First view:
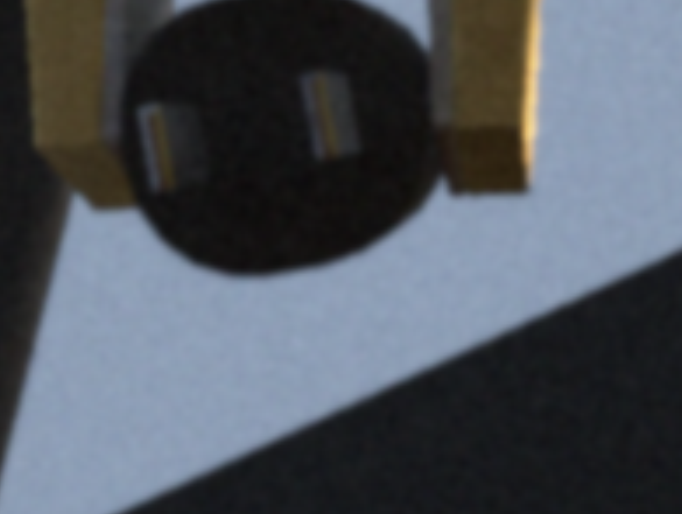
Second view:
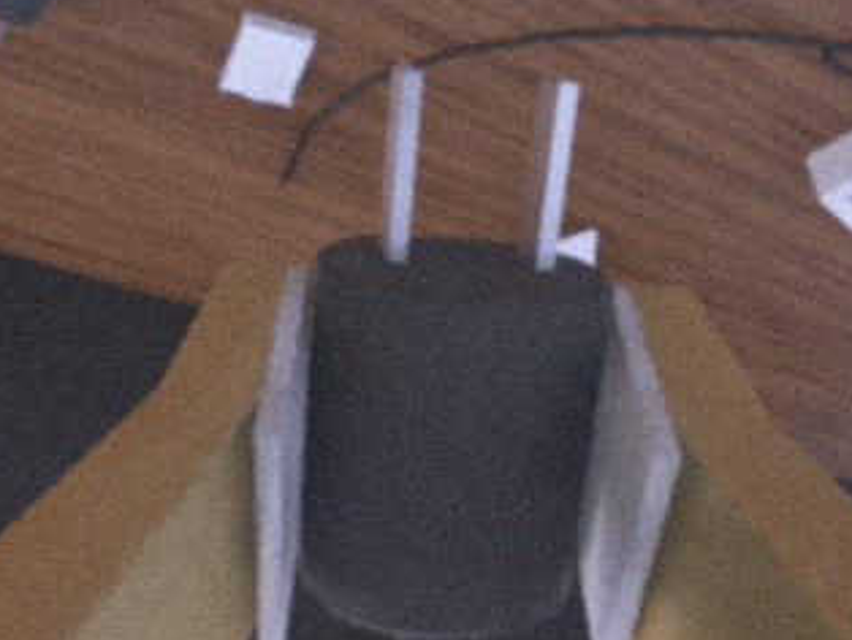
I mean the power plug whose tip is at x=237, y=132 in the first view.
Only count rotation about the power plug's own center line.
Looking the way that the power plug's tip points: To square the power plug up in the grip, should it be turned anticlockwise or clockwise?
anticlockwise
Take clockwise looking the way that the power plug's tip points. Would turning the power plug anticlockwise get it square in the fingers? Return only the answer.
yes
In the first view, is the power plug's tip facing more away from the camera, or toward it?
toward
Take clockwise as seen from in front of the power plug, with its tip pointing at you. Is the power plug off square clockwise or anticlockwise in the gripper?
anticlockwise
